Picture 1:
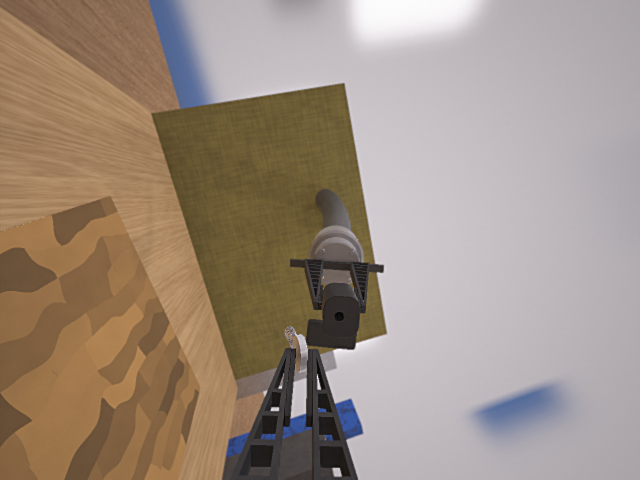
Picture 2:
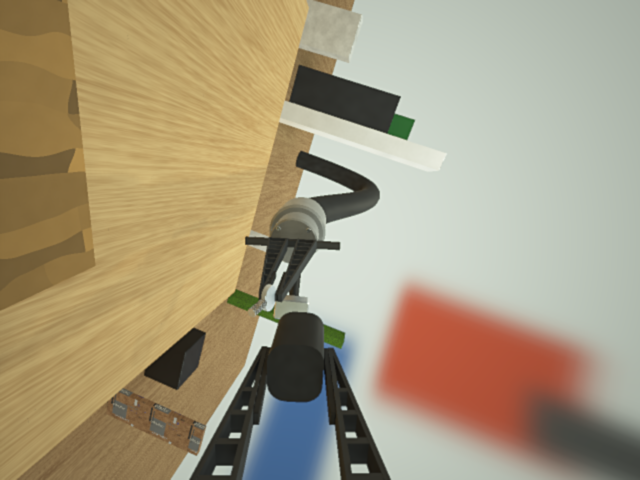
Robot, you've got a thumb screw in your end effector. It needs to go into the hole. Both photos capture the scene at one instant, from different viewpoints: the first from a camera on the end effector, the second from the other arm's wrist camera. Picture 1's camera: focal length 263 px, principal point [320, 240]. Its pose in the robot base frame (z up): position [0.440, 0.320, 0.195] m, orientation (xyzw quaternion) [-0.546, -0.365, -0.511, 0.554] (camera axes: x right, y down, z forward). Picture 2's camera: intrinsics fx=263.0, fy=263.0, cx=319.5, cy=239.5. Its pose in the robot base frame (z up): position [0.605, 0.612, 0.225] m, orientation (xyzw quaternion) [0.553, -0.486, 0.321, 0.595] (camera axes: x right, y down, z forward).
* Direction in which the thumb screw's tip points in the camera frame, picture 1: [-0.37, -0.25, 0.89]
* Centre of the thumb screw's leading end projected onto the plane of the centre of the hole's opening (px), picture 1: [292, 313]
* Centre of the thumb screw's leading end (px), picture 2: [251, 313]

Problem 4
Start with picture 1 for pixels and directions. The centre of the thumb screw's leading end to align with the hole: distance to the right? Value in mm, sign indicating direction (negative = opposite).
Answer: 31

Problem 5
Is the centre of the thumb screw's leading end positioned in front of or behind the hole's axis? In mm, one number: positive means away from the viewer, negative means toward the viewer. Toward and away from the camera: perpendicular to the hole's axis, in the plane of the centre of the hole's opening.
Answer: -2

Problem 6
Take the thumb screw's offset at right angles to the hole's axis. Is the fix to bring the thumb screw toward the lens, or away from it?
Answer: Away from the lens, 2 mm.
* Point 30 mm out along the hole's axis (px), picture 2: [301, 310]
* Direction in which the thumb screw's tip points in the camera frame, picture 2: [-0.37, 0.29, -0.88]

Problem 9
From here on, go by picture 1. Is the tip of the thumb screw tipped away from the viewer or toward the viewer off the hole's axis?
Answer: Toward

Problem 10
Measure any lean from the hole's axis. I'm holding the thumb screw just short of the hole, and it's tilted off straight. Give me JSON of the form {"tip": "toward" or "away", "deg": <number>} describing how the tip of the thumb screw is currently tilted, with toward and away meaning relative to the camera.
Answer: {"tip": "toward", "deg": 7}
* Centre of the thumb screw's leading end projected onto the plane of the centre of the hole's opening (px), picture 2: [240, 334]
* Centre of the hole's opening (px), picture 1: [339, 316]
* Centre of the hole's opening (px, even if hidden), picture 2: [297, 337]
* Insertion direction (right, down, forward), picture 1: [-0.02, -0.15, 0.99]
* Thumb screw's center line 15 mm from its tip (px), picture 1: [296, 346]

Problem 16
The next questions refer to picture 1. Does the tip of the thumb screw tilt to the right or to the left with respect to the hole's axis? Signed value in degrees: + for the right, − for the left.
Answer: -21
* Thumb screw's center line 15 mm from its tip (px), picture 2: [264, 301]
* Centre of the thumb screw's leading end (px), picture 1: [289, 330]
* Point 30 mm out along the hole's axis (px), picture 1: [344, 340]
